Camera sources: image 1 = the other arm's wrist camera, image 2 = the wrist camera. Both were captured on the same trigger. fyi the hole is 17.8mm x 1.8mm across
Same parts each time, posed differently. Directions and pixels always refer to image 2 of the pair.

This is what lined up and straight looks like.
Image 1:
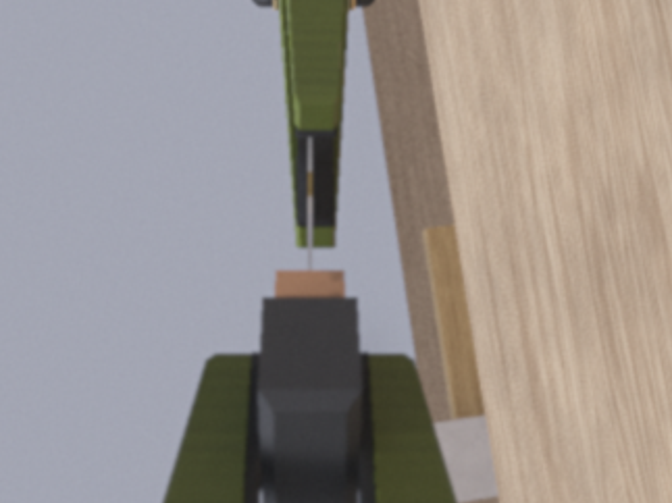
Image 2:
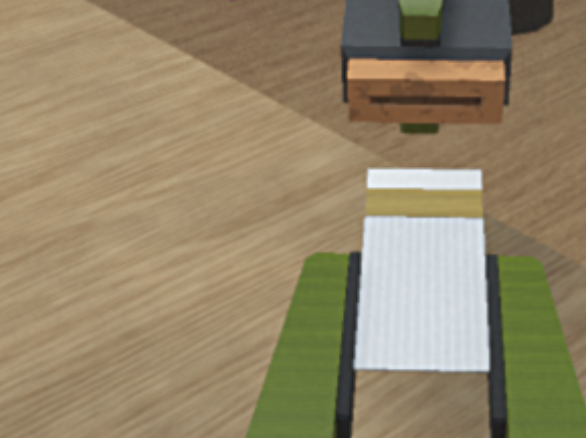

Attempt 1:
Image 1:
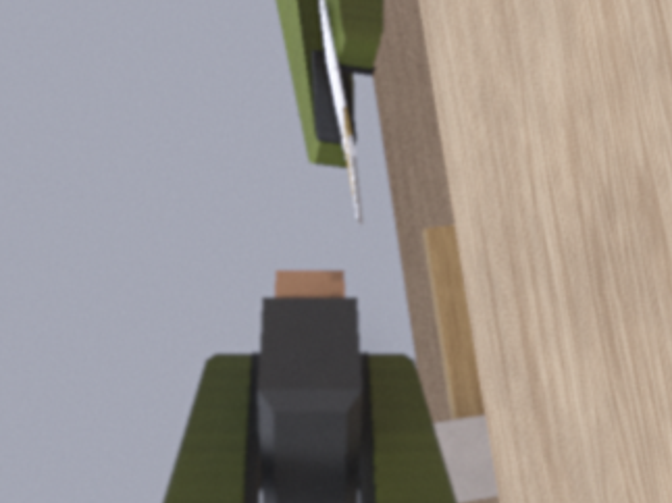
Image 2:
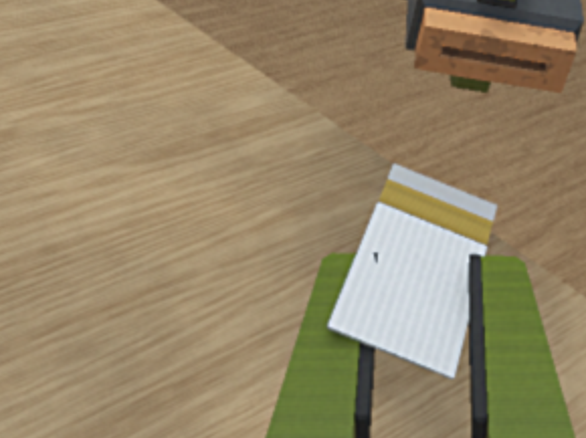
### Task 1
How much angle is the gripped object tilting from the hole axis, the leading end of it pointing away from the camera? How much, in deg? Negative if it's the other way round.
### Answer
+10
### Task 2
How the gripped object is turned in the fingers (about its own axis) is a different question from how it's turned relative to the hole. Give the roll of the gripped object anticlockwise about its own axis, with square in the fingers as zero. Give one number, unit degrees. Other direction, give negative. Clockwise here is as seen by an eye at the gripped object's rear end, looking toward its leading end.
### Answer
-18
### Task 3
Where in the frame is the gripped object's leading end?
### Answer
(444, 186)
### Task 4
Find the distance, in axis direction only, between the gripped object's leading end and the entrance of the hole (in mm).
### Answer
23.8

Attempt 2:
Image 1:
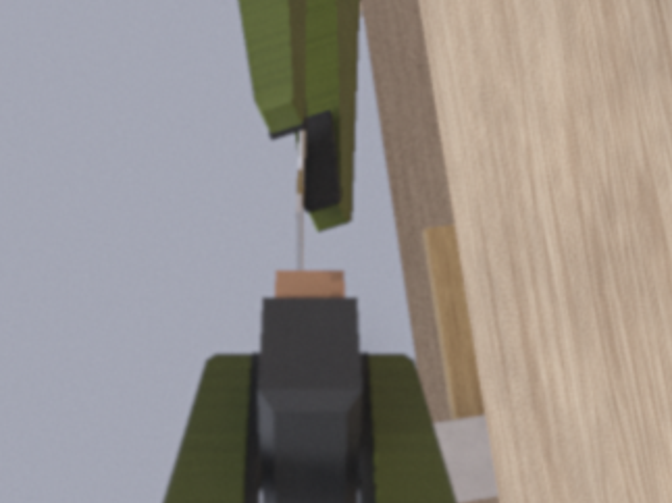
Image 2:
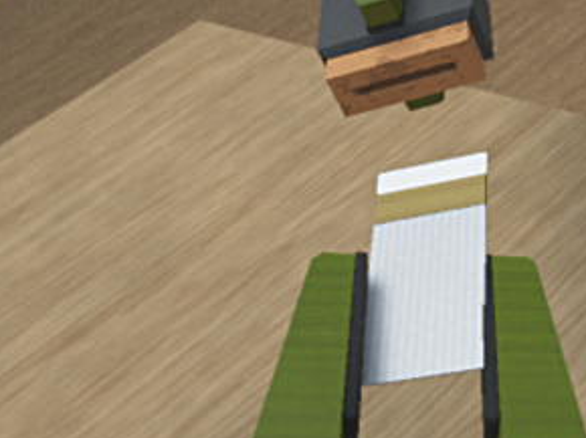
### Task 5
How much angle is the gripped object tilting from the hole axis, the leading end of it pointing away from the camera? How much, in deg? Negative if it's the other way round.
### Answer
-2
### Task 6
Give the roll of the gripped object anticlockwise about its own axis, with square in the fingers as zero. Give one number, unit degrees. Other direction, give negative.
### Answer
+20
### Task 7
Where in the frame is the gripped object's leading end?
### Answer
(432, 165)
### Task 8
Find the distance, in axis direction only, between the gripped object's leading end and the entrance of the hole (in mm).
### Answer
24.0

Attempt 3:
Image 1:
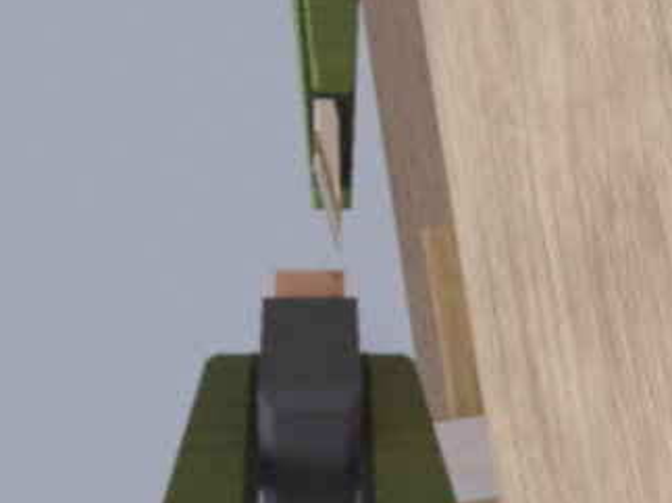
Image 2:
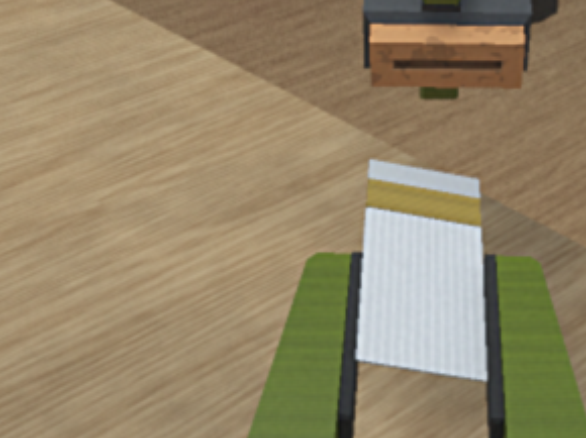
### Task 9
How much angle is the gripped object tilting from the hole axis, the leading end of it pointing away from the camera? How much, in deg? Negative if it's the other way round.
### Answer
0
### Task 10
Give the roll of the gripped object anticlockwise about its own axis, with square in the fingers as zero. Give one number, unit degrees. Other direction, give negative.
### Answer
-13
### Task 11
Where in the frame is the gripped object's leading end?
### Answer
(424, 171)
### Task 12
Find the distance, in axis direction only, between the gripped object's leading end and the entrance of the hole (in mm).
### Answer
22.8

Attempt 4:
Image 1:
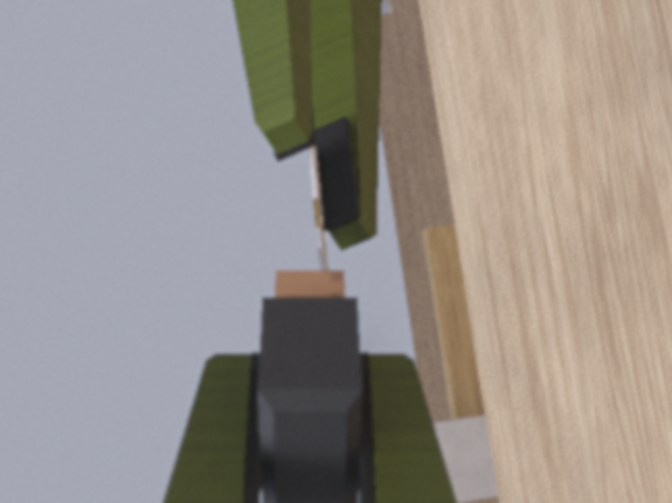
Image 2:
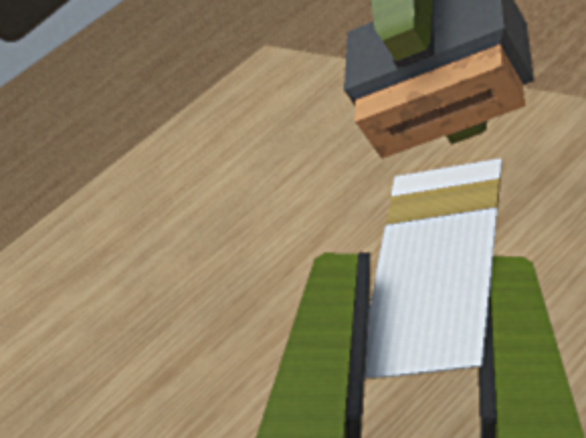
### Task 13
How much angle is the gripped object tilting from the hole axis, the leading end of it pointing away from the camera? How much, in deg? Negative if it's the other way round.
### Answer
+1
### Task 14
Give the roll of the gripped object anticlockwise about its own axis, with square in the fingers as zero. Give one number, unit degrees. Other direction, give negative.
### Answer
+20
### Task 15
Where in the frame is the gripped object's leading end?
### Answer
(448, 169)
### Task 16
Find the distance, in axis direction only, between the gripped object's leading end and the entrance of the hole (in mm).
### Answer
10.2
